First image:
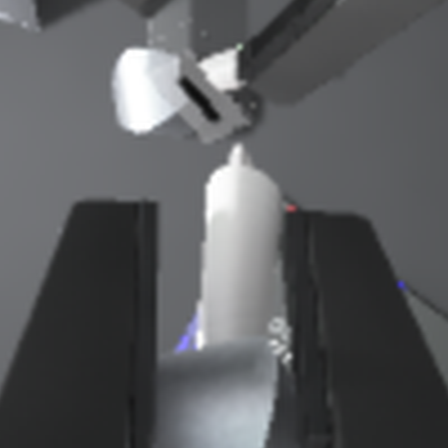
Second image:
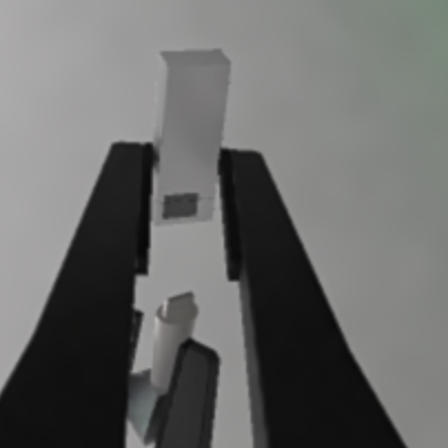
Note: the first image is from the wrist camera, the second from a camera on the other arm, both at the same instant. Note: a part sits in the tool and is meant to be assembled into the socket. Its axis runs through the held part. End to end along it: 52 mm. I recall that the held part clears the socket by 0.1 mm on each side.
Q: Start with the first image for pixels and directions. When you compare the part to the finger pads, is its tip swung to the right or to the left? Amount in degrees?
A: 4 deg right

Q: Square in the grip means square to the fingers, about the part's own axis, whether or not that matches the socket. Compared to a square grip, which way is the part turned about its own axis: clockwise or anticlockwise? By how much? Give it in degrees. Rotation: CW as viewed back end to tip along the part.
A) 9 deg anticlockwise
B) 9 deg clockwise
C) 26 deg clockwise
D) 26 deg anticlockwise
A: D

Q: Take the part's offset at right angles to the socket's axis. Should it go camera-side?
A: No.

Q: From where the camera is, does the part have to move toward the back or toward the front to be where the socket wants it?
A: back

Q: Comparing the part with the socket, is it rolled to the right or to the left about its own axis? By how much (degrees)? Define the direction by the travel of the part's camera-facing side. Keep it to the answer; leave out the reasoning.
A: 13 deg right

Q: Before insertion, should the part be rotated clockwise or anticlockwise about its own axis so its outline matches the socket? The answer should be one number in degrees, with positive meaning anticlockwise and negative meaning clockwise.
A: +13

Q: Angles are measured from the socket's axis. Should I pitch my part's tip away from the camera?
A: Yes.

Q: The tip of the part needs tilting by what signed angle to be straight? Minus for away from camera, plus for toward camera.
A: -3°
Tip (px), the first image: (249, 165)
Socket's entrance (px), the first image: (199, 100)
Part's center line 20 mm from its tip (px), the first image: (237, 297)
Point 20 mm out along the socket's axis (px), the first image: (198, 208)
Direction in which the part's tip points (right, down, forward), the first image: [0.09, -0.57, 0.82]
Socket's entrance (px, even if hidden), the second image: (179, 215)
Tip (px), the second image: (180, 296)
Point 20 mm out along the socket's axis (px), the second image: (172, 284)
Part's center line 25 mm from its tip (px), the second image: (168, 364)
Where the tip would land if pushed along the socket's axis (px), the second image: (187, 234)
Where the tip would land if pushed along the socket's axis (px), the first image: (246, 72)

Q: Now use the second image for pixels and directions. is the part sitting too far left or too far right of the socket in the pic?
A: too far right

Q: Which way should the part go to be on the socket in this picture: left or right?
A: left
